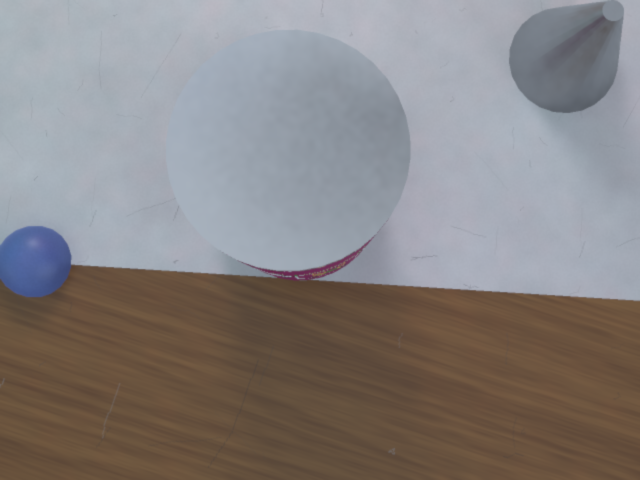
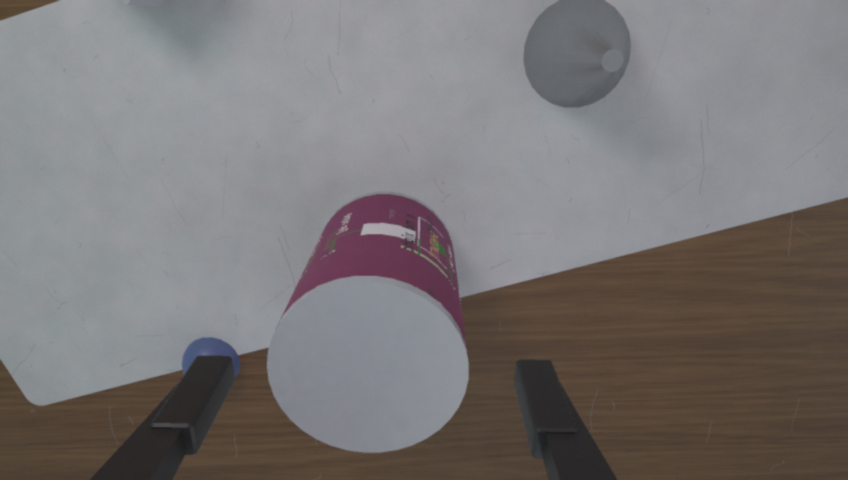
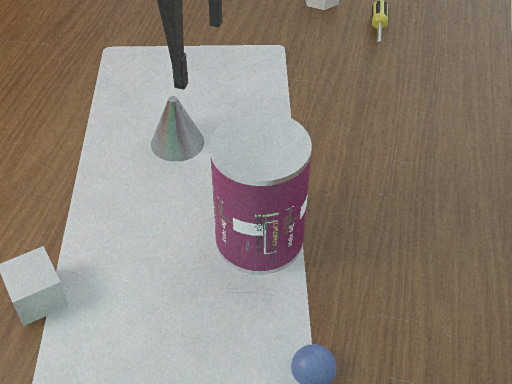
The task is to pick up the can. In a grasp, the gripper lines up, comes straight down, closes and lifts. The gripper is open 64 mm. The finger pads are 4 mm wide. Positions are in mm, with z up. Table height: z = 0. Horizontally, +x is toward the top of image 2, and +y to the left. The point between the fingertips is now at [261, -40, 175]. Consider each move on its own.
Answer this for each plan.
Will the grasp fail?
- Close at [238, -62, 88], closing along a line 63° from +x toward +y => Yes.
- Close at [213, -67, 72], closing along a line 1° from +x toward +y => Yes.
